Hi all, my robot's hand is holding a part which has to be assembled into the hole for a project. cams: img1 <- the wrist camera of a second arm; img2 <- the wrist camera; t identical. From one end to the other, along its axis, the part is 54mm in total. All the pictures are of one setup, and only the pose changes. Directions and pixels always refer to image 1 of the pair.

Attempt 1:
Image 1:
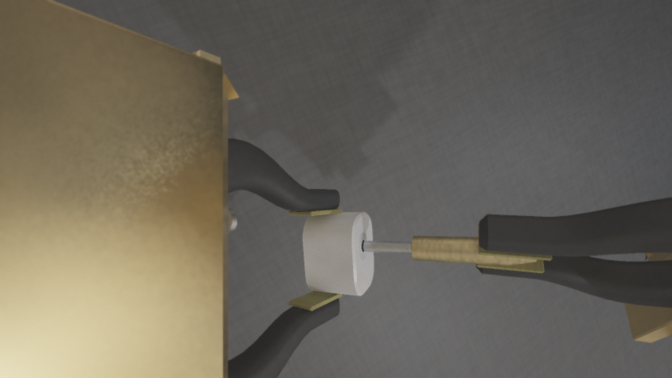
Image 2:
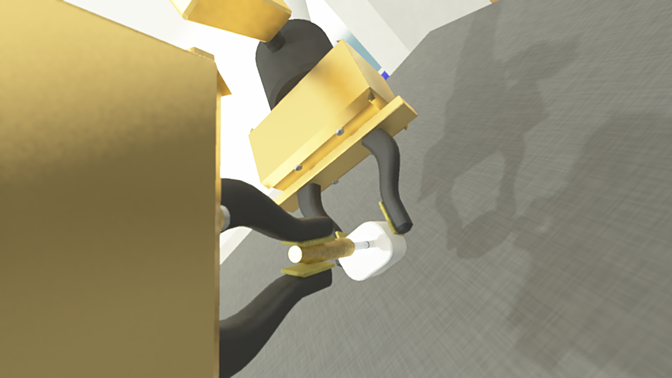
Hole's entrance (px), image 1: [363, 245]
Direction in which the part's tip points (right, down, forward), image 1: [-0.92, 0.03, 0.39]

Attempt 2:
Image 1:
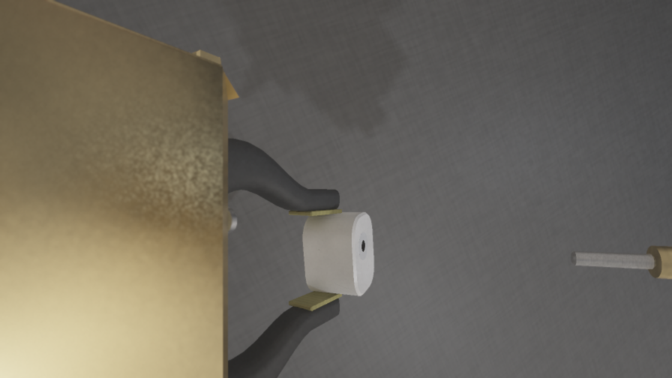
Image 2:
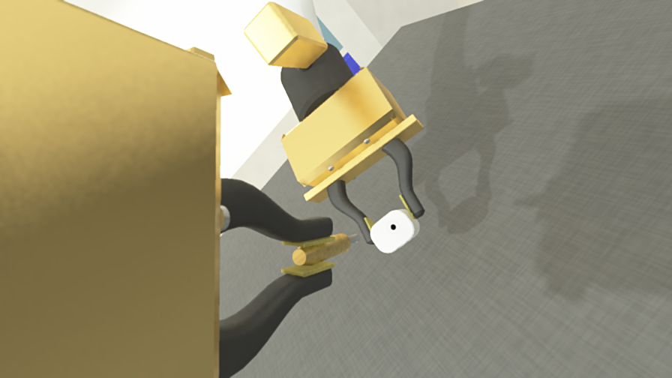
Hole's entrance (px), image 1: [363, 245]
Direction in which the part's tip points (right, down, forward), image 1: [-0.92, 0.02, 0.38]

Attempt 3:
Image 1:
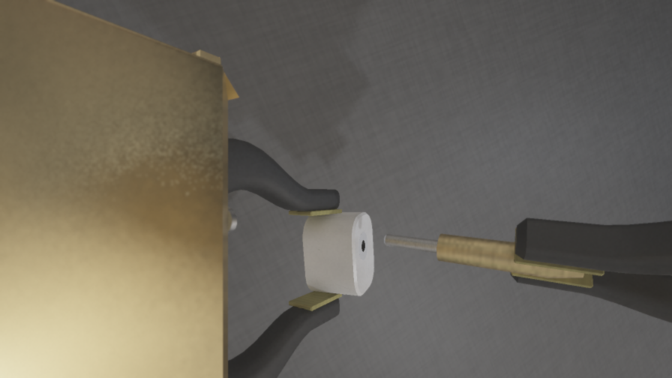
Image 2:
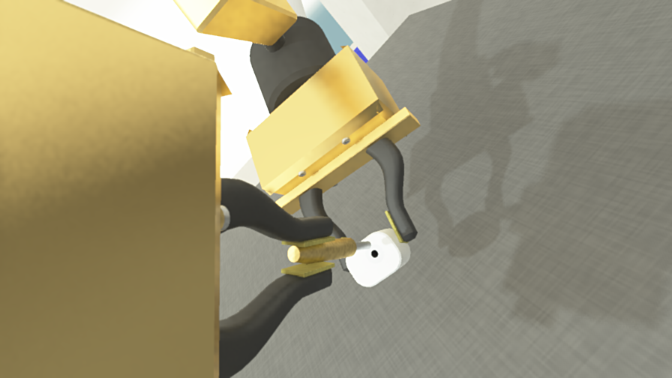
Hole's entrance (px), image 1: [363, 245]
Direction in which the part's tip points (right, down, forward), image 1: [-0.86, -0.06, 0.50]

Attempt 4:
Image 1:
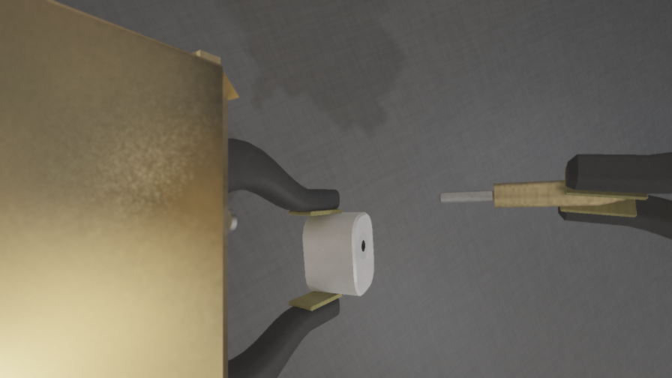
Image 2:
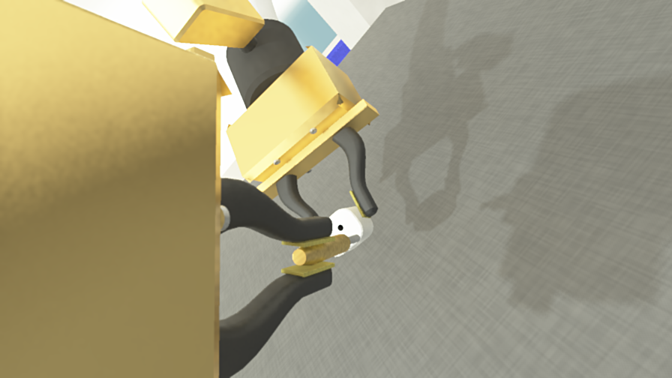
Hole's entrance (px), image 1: [363, 245]
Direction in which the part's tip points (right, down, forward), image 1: [-0.91, 0.04, 0.41]
